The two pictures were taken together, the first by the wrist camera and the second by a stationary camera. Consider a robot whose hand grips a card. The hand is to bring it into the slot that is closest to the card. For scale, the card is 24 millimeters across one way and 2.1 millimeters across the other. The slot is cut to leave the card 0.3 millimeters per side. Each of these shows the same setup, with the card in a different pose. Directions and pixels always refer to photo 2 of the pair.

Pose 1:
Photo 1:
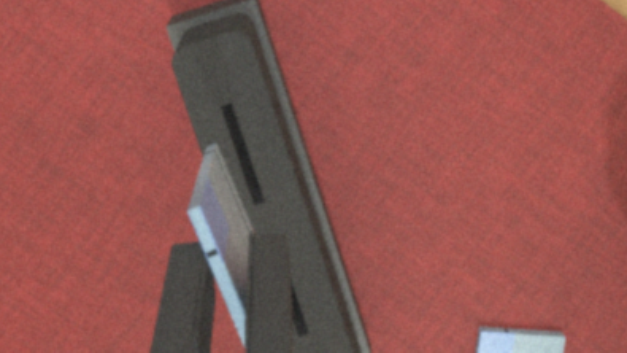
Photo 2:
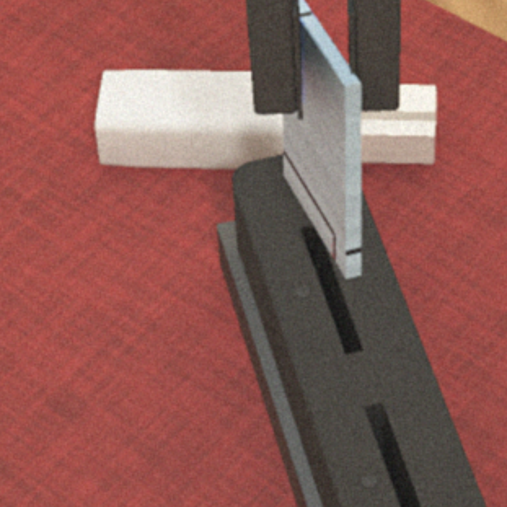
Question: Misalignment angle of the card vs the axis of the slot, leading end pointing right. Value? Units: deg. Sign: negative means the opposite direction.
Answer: -1
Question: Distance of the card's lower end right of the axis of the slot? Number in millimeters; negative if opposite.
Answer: -1.0
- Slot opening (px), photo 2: (330, 287)

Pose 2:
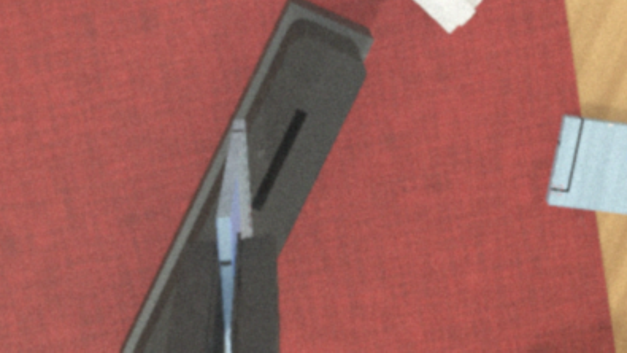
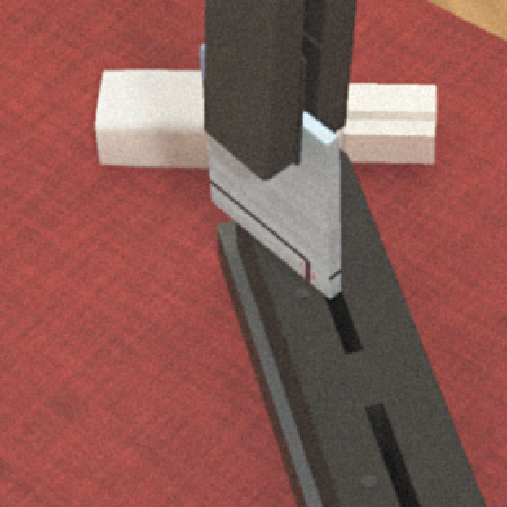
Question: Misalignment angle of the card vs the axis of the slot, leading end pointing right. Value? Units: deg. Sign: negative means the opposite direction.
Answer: 0
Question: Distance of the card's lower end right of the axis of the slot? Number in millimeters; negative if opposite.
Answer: -7.5
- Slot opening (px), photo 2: (330, 287)

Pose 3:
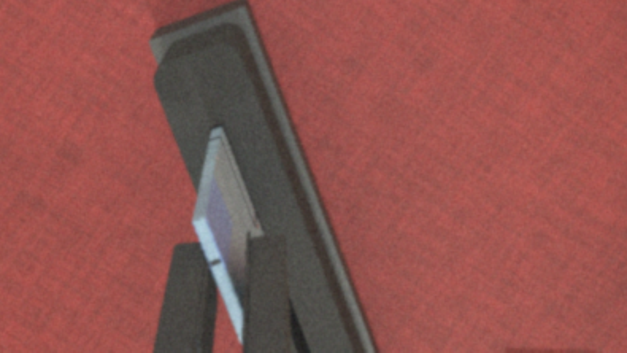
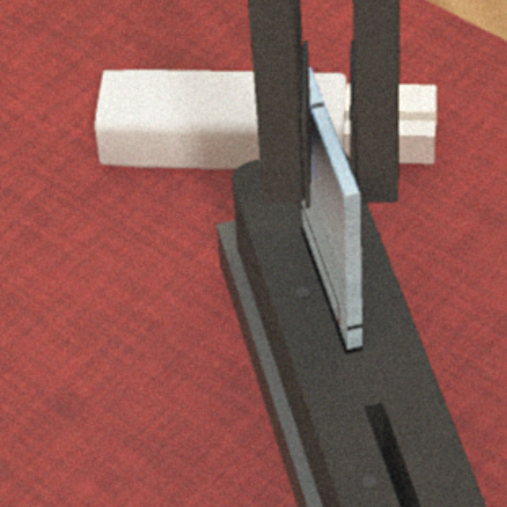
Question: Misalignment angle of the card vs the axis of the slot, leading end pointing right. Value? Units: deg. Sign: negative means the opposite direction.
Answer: 0
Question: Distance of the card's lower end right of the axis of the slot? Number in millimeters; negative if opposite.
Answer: +0.2
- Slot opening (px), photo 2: (330, 287)

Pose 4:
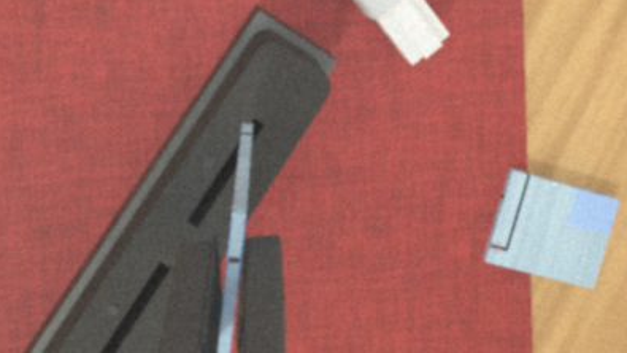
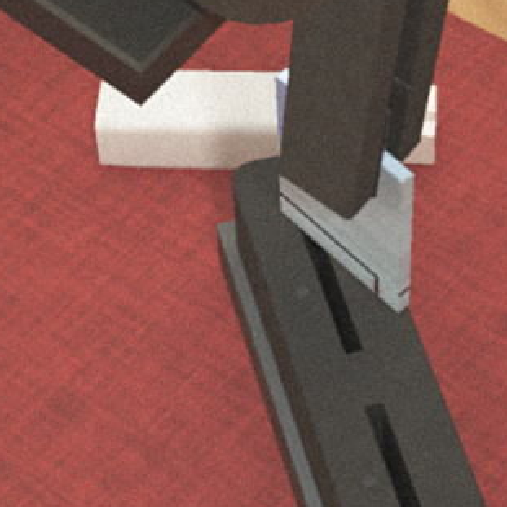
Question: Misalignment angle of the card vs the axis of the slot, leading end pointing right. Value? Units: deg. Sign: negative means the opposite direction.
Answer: 0
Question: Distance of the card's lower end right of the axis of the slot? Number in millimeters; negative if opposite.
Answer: +2.0
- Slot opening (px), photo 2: (330, 287)

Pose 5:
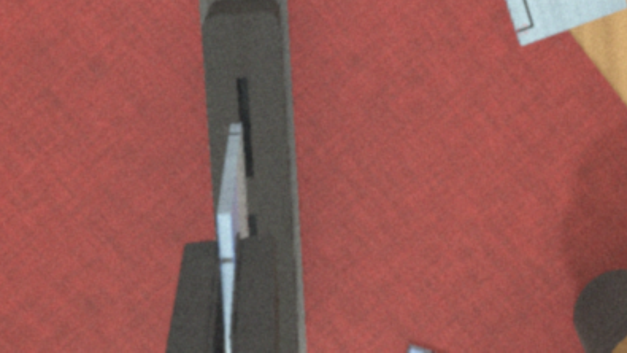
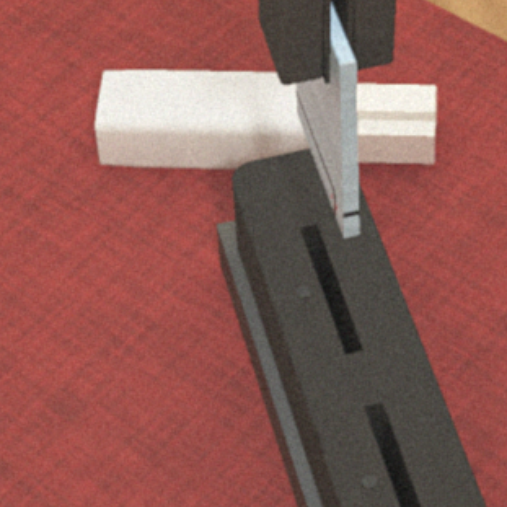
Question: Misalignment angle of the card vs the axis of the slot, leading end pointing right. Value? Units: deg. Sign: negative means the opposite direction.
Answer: 0
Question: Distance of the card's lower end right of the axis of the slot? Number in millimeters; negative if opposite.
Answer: 0.0
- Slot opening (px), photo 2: (330, 287)
